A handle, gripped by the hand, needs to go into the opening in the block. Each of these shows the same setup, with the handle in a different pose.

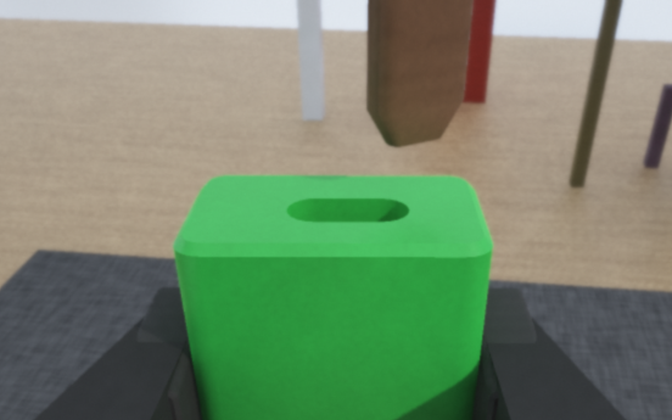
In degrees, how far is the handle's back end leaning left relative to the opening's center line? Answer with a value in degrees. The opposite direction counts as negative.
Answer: -0.4
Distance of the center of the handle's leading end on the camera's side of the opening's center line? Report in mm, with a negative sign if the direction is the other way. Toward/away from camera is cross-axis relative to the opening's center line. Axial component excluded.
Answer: -4.5
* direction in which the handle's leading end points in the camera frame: [-0.01, 0.77, 0.64]

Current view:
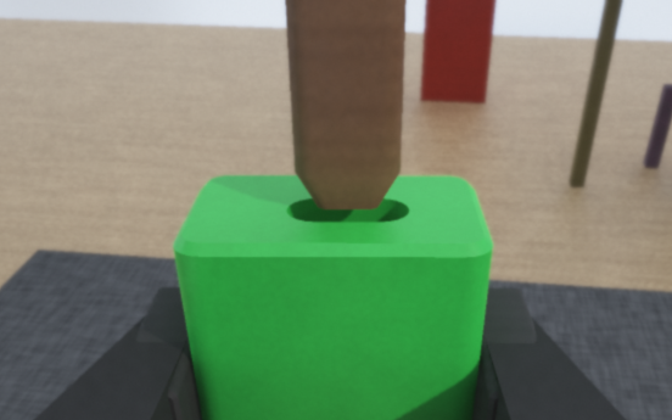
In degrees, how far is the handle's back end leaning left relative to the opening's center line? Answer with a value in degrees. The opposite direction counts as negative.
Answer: 0.0
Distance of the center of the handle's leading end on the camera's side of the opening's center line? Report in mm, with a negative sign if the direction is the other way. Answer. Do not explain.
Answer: 0.0
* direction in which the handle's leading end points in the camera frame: [0.00, 0.82, 0.58]

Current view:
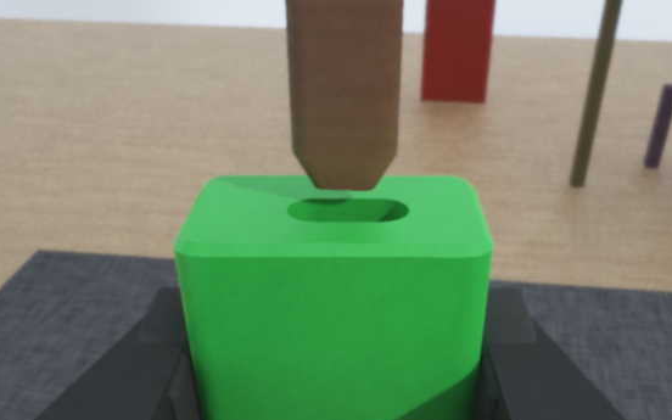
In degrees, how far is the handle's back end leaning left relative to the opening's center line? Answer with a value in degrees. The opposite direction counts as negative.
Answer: -0.7
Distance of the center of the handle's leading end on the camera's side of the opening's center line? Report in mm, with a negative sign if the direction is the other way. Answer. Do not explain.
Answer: -1.5
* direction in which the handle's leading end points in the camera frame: [-0.02, 0.81, 0.59]

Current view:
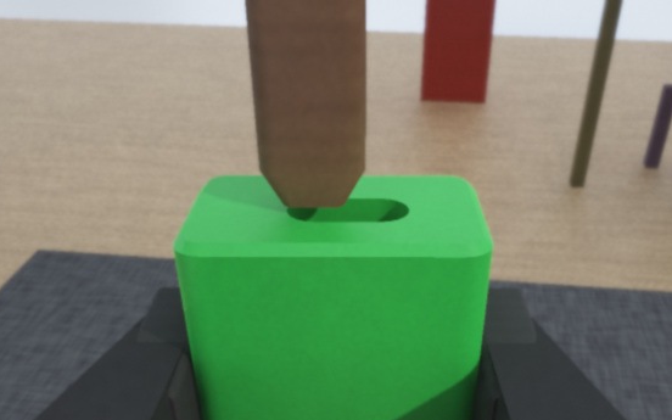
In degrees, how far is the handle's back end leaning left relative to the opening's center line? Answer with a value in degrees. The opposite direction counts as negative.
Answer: 0.0
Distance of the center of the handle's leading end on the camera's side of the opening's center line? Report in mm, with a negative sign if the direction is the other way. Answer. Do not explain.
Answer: 0.2
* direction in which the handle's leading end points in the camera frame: [0.00, 0.82, 0.58]
